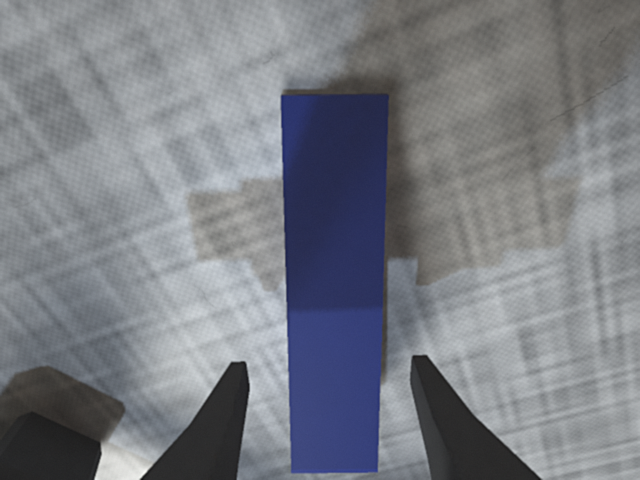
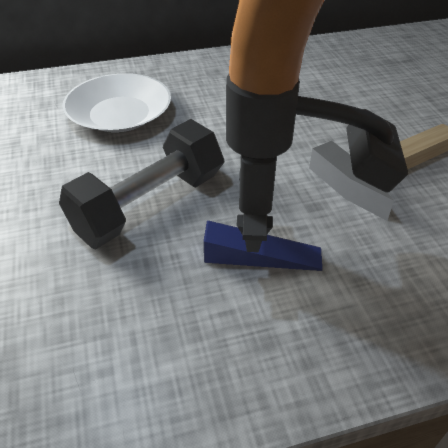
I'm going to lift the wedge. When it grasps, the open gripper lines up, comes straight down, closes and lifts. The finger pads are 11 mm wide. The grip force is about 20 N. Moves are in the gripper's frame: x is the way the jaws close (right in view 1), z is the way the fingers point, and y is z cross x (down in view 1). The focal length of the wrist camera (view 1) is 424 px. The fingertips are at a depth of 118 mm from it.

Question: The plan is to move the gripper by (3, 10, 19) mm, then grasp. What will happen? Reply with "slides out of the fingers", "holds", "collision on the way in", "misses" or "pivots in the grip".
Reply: holds

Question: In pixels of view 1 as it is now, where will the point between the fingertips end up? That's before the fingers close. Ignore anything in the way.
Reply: (336, 350)

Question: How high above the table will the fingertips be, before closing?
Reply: 12 mm

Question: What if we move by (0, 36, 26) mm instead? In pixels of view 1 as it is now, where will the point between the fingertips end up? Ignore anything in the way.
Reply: (330, 391)

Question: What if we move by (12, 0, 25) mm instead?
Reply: (364, 313)

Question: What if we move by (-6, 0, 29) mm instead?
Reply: (308, 308)

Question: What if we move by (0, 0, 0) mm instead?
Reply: (328, 371)
